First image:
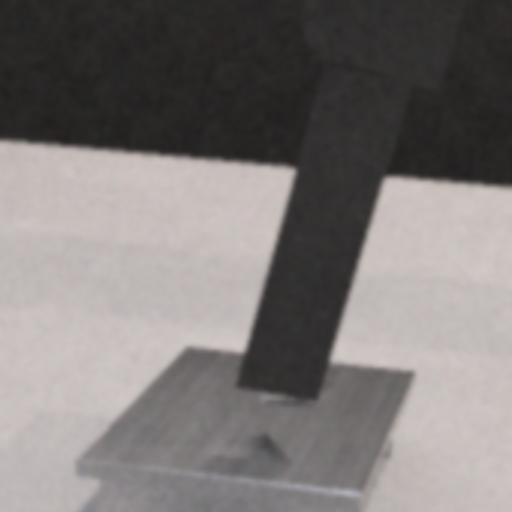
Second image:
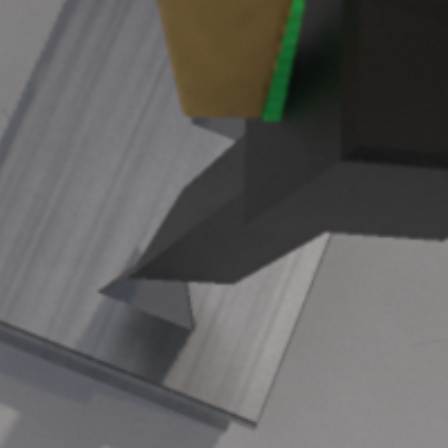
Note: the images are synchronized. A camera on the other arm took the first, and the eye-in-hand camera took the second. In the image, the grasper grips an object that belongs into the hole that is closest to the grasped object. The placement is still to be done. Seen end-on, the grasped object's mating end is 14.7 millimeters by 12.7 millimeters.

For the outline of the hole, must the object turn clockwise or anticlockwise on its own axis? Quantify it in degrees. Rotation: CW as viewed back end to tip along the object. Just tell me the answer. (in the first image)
22° clockwise

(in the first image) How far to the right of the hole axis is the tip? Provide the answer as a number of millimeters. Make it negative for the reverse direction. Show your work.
Tip at (272, 384), hole at (255, 450)
Gap along the axis ≈ 11.5 mm
Pushed straight in, it lands at (269, 448)
Its miss has a component of 13.6 px to the right
Scale that way ≈ 5.8 px/mm
Offset = 13.6 / 5.8 = 2.3 mm
Answer: +2.3

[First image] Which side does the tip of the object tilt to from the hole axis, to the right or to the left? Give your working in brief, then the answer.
Tip at (272, 384)
50 mm back along its center line: (351, 112)
If it were straight, that would be at (287, 95)
The difference has a component of 64.0 px to the right
At about 6.11 px/mm, that's 64.0 / 6.11 = 10.5 mm
Its back end leans asin(10.5 / 50) = 12° that way, so its tip points to the left
Answer: Left

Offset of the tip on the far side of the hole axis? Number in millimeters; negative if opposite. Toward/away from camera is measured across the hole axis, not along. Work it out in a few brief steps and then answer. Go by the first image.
The first image: tip at (272, 384), hole at (255, 450)
The second image: tip at (181, 250), hole at (157, 284)
Let g be the gap along the axis, d the offset away from the first image's camera, and s the offset to the right in the first image
s ≈ 2.3 mm
In the first image it looks 11.2 mm out along the axis: 0.94 g + 0.35 d = 11.2
In the second image it looks 5.0 mm out along the axis: 0.33 g + 0.94 d = 5.0
Solving: g = 11.4 mm, d = 1.3 mm
Answer: +1.3

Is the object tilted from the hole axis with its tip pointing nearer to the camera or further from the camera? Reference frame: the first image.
Further

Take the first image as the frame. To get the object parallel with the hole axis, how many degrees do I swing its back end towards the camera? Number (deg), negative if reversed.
-7
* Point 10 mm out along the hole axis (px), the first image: (258, 394)
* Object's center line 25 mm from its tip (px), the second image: (235, 210)
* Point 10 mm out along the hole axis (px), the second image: (161, 260)
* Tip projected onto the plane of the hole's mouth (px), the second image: (174, 279)

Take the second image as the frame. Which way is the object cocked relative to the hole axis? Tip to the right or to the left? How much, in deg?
12° left

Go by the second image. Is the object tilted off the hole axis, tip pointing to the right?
No
